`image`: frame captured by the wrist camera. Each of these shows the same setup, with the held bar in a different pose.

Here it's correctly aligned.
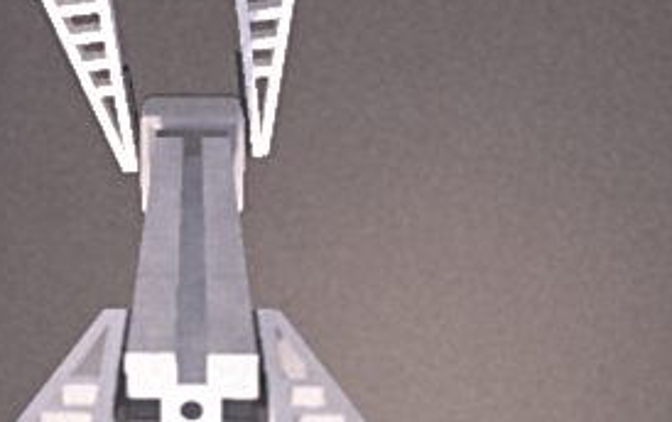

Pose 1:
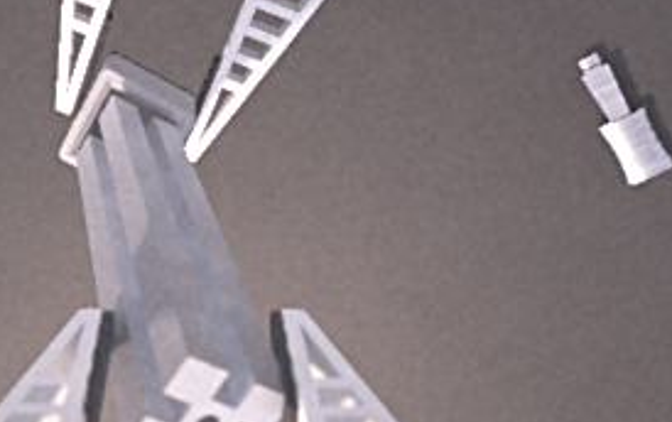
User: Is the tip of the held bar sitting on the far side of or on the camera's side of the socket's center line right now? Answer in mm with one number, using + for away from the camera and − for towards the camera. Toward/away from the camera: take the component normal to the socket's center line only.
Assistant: 0.0

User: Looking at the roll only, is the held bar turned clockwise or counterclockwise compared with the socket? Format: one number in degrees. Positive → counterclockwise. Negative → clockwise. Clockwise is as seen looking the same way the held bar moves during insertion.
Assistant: -2

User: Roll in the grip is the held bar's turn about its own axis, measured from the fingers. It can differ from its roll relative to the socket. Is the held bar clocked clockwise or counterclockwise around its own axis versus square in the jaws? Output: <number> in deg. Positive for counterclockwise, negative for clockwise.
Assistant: -32

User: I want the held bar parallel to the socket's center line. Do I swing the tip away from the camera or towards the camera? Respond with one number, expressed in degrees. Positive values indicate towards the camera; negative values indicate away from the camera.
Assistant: -4

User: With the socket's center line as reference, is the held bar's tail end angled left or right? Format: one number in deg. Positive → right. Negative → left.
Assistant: 12

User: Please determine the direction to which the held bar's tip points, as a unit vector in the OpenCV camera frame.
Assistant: [-0.16, -0.45, 0.88]

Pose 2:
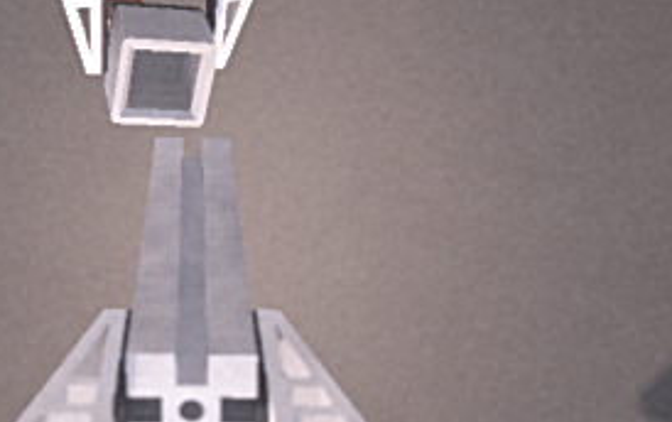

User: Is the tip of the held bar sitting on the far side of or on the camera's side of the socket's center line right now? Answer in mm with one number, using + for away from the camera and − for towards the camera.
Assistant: 8.8

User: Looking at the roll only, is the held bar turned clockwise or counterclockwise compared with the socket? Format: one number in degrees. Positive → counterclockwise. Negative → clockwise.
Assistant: 8

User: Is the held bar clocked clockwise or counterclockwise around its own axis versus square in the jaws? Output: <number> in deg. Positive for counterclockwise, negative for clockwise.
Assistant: 0

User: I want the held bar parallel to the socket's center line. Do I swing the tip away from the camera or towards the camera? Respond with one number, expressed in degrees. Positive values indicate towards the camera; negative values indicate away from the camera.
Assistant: 20

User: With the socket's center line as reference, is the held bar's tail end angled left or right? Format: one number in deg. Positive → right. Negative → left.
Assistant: -6

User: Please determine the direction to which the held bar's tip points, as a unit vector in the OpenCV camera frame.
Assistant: [0.02, -0.35, 0.93]

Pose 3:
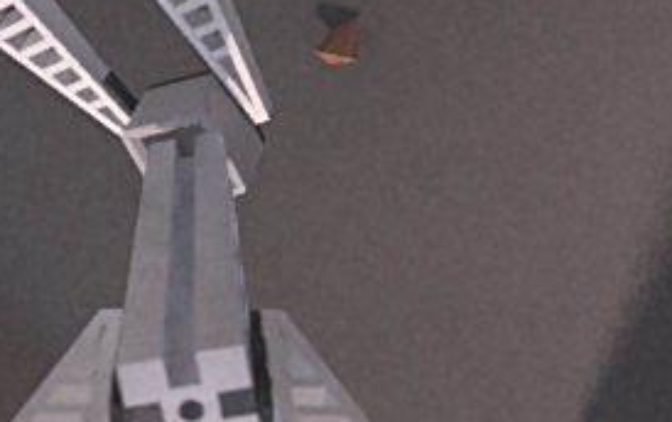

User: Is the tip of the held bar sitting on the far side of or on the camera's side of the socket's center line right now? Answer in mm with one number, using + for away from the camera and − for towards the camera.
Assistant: -4.9

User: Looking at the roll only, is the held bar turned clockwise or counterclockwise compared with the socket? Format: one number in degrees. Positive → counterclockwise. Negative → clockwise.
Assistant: -12

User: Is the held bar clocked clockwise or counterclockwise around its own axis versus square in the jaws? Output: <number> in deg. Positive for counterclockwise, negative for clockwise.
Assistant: 11

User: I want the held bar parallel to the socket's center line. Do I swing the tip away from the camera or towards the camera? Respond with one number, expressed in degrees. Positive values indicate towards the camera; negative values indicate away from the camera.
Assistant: 26

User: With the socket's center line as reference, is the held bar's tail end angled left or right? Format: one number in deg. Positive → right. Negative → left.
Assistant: 8

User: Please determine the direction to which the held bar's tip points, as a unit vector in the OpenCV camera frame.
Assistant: [0.02, -0.35, 0.93]

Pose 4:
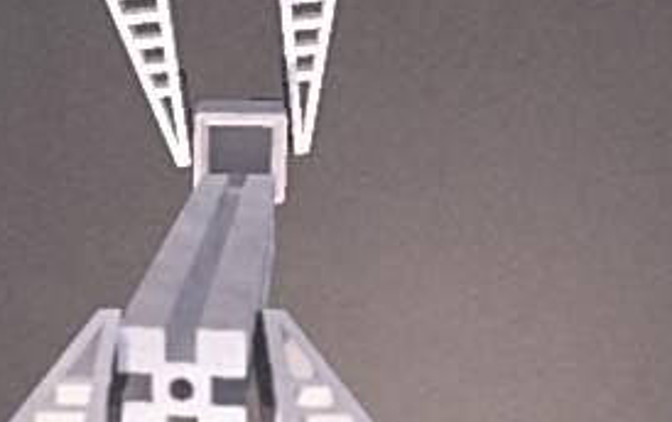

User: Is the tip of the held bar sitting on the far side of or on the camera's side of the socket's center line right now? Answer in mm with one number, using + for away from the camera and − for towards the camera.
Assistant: 5.0

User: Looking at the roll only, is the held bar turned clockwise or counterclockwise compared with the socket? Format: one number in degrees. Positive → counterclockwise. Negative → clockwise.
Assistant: 2

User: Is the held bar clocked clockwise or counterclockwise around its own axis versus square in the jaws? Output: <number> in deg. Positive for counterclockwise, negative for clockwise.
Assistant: 1

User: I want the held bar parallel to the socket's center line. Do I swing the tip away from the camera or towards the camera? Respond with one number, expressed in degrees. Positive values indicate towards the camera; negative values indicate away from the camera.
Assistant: 4

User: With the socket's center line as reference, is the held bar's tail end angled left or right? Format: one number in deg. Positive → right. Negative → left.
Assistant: -4

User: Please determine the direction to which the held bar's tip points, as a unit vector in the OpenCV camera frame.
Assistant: [0.15, -0.23, 0.96]

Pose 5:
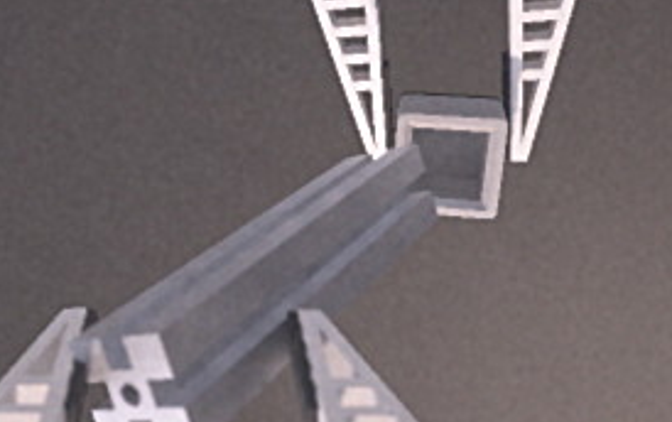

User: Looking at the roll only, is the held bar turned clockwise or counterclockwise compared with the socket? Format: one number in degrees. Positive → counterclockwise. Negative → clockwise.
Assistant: 22

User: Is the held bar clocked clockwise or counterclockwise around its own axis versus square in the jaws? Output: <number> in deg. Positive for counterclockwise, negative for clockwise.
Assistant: 22

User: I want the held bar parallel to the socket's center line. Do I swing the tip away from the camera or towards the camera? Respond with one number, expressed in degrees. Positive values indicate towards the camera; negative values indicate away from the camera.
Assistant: 2

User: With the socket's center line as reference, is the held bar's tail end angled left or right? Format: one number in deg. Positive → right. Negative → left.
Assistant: -19

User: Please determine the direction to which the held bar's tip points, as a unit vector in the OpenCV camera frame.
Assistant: [0.56, -0.30, 0.77]

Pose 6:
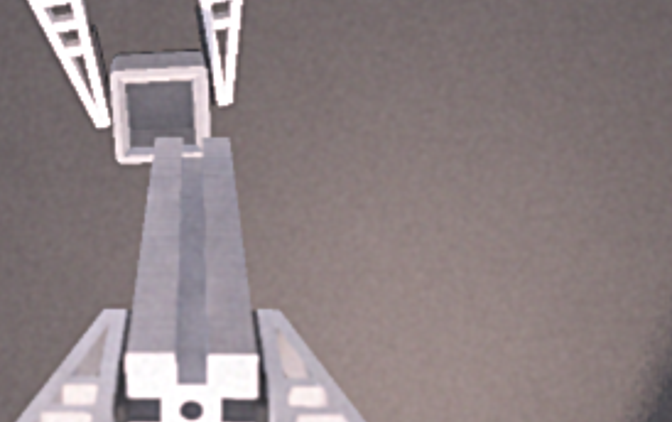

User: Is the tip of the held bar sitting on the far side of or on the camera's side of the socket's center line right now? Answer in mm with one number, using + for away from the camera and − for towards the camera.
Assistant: 9.1

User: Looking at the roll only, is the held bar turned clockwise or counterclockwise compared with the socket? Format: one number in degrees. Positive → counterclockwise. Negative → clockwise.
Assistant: -3

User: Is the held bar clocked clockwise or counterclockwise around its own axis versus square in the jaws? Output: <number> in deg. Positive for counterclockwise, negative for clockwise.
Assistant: 0

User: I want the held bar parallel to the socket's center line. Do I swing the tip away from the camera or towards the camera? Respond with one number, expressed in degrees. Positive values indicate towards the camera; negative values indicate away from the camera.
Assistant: 1

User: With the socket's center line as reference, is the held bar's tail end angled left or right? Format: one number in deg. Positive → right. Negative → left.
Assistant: -3

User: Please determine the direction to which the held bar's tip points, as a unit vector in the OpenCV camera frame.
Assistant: [0.02, -0.35, 0.93]

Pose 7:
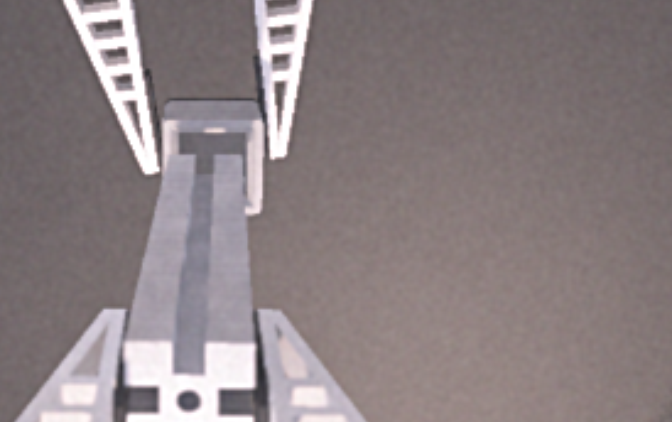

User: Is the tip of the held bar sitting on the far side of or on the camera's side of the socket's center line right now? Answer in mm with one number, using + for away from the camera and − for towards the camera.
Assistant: 2.1

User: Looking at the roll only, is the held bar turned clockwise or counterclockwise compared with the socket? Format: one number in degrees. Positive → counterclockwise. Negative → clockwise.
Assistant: 0

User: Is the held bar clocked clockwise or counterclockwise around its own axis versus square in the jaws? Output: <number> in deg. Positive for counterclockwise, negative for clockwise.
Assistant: 0

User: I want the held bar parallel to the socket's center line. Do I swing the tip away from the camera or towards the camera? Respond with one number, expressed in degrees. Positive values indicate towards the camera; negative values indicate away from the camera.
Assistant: 3

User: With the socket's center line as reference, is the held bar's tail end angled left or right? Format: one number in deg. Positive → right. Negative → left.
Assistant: -2

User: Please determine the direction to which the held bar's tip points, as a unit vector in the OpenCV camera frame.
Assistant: [0.05, -0.30, 0.95]
